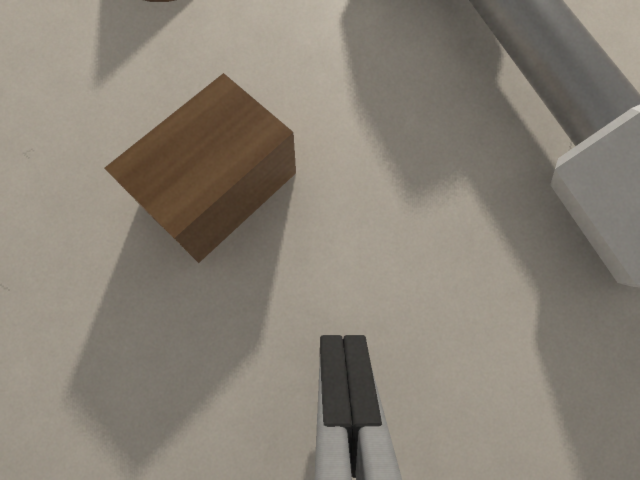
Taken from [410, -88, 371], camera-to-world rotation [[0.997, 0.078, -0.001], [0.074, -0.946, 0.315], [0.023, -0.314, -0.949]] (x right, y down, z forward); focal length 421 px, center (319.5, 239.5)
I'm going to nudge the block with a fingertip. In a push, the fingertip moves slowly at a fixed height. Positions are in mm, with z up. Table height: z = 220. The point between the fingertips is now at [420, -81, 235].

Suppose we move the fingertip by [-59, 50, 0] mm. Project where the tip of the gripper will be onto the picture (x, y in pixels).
[180, 195]

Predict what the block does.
It slides, and turns clockwise by about 35° (seen from above).

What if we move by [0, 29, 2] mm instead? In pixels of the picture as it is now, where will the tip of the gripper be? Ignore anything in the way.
[347, 267]

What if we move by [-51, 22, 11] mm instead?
[181, 267]

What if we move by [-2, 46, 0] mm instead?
[345, 220]

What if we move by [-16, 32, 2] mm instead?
[300, 254]

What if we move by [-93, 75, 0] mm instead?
[100, 127]
